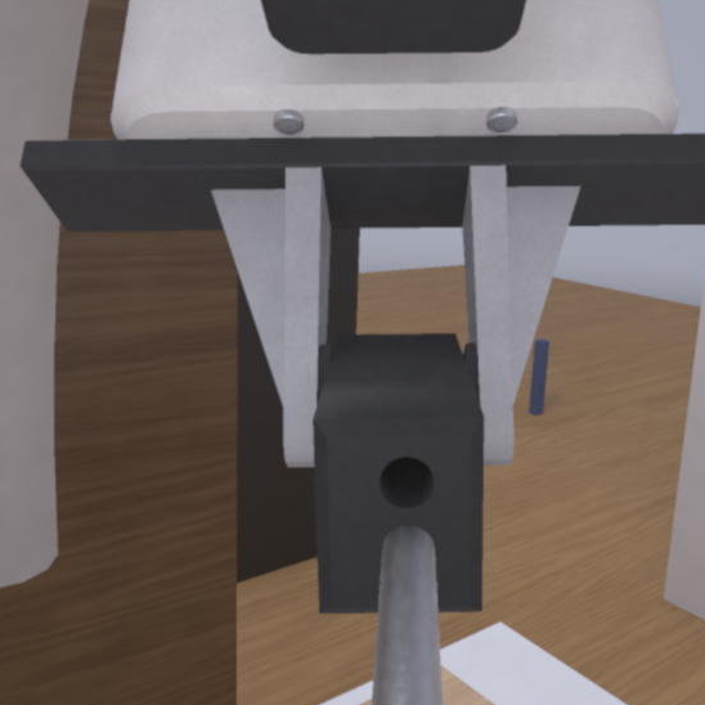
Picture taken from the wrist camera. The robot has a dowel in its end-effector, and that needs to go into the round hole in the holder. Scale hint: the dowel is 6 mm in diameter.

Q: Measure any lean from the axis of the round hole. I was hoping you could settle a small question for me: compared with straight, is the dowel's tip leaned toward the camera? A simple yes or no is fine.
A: Yes
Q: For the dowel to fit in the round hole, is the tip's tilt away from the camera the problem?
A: No
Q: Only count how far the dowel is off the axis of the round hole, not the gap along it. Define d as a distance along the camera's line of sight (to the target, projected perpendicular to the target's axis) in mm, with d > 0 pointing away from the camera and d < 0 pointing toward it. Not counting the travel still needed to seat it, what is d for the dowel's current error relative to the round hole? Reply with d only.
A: 5.7
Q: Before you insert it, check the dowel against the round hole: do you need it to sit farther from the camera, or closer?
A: Closer
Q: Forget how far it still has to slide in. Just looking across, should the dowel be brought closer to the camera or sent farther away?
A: closer
